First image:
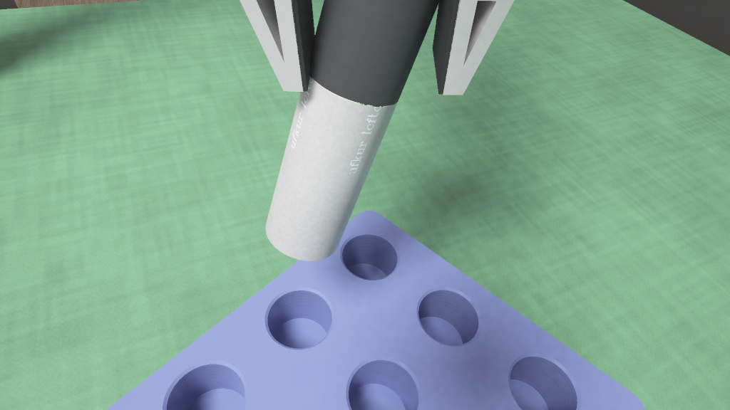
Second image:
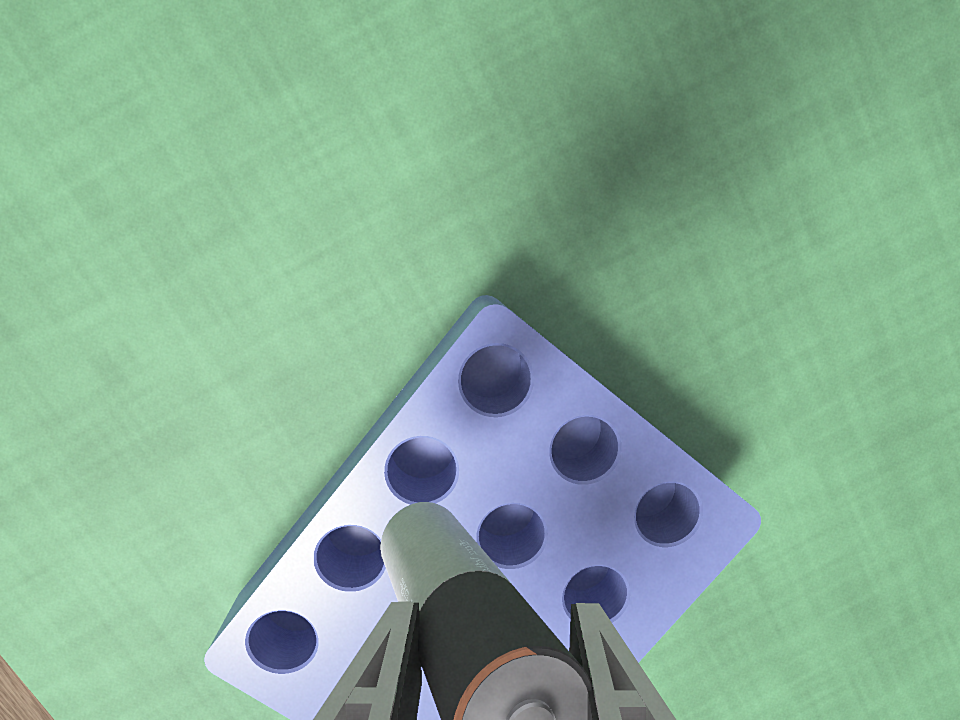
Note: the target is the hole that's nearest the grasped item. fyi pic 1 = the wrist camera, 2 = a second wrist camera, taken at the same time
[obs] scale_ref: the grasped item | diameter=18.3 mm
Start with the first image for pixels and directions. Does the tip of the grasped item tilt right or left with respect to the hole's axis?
left

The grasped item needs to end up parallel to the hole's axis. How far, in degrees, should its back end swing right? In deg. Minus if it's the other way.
-13.1

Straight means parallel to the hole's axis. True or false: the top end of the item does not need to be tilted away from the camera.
True
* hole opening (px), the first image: [300, 316]
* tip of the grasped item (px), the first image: [302, 233]
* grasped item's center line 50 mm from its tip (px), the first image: [370, 34]
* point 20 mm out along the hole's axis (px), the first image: [300, 281]
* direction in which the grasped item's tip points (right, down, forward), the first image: [-0.32, 0.75, 0.58]
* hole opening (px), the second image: [421, 471]
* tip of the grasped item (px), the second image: [421, 542]
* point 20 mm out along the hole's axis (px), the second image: [420, 500]
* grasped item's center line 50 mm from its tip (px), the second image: [489, 658]
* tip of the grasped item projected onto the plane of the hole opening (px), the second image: [423, 471]
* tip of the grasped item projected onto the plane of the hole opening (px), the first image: [301, 317]
